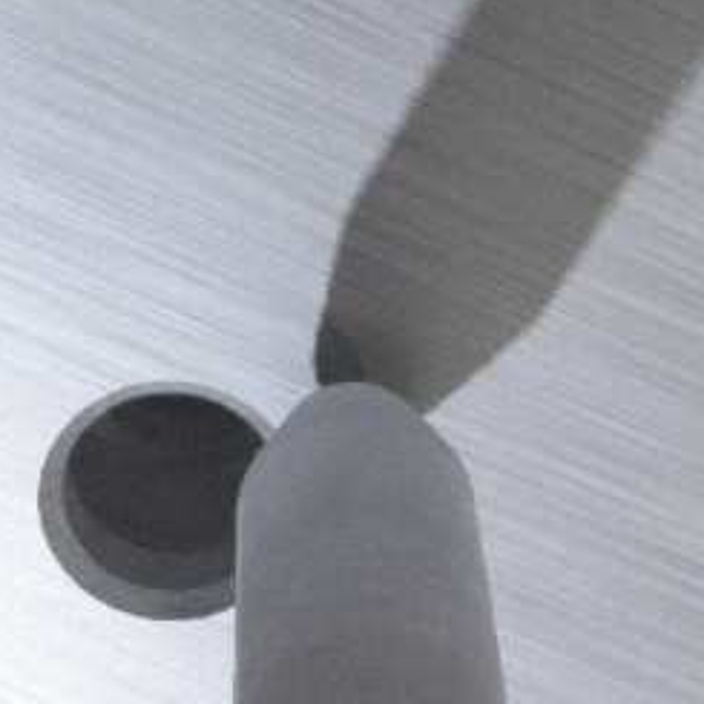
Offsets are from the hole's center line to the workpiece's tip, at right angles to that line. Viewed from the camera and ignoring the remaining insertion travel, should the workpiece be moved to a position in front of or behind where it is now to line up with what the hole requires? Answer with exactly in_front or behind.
behind
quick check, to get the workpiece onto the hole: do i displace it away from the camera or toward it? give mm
away from the camera, 6.1 mm
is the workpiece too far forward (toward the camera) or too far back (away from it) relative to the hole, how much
too far forward, 6.1 mm
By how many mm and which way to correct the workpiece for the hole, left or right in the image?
11.0 mm left
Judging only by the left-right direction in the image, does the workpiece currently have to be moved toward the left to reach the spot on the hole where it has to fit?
Yes
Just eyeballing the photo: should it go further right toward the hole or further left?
It should go further left.
